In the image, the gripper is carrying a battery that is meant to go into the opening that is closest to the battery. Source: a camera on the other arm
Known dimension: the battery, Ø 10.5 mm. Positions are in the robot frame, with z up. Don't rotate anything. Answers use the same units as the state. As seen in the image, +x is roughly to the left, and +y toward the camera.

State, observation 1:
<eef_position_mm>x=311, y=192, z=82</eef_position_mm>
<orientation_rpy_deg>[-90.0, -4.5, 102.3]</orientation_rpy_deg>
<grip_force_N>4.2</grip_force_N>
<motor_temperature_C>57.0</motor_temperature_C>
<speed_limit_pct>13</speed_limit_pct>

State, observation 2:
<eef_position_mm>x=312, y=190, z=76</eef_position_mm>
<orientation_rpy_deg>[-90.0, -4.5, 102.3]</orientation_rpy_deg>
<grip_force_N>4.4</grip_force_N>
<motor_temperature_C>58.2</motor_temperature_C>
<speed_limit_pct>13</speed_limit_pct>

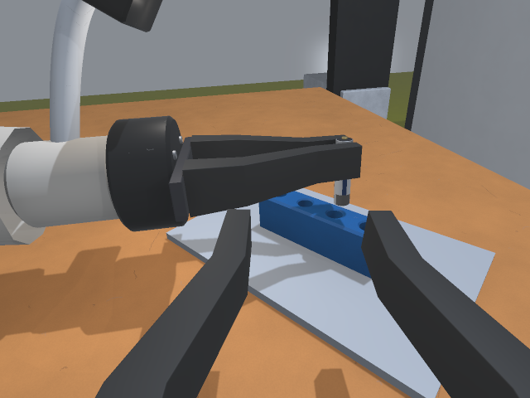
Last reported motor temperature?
58.2 C
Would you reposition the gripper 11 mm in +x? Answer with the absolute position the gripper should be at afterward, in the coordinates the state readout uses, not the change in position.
x=323, y=190, z=76
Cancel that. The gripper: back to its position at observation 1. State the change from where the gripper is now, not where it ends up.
x=-1, y=2, z=6
